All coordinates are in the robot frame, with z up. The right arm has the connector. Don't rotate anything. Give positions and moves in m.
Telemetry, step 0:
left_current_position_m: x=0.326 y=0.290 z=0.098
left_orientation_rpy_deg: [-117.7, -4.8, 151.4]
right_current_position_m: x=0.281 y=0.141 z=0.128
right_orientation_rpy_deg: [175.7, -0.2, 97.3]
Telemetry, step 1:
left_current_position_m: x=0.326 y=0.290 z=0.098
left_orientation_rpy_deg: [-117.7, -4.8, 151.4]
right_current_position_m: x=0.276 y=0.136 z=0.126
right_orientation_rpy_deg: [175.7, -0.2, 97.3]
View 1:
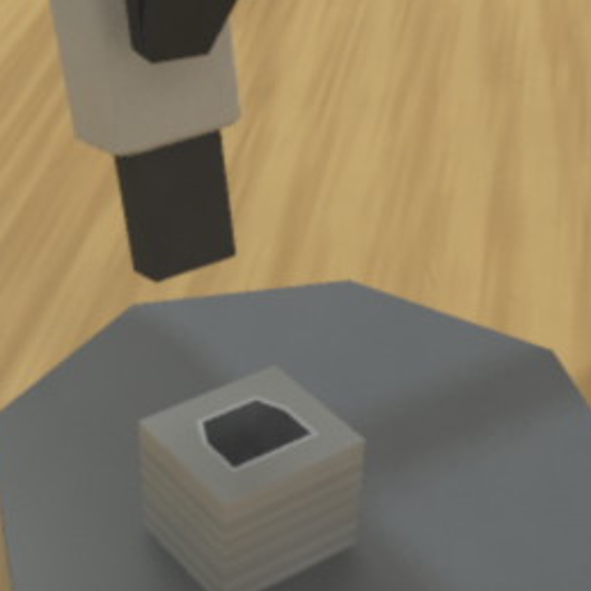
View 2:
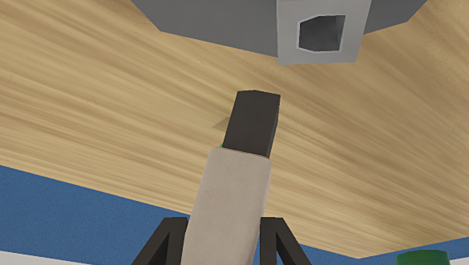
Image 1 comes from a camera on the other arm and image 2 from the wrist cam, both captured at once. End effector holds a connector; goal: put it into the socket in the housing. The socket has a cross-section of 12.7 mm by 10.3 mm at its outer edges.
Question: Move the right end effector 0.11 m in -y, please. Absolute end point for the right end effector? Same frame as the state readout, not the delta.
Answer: x=0.276 y=0.026 z=0.126
